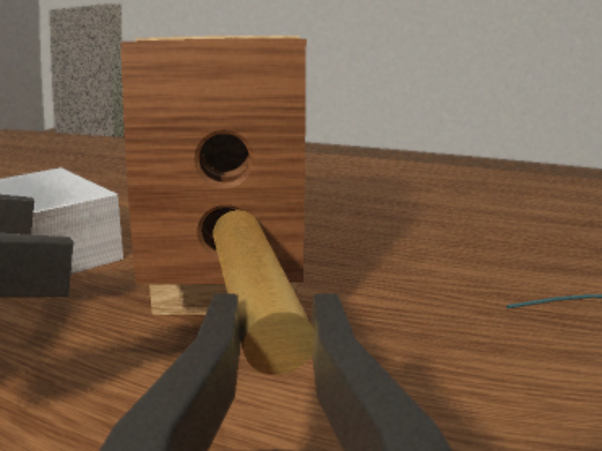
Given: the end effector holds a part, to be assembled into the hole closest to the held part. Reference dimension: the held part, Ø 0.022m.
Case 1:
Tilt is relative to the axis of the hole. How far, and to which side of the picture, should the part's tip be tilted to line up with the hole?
7° to the right

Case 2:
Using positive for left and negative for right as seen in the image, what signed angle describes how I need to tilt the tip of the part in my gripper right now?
-7°

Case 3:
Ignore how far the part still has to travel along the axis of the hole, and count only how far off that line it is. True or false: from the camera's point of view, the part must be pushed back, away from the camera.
True

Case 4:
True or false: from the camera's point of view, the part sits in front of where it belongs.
True

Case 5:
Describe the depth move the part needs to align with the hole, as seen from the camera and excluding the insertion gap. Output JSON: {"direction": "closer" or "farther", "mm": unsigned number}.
{"direction": "farther", "mm": 1.7}

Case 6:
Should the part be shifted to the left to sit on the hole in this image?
Yes

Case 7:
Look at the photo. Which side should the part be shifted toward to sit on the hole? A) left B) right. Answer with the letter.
A
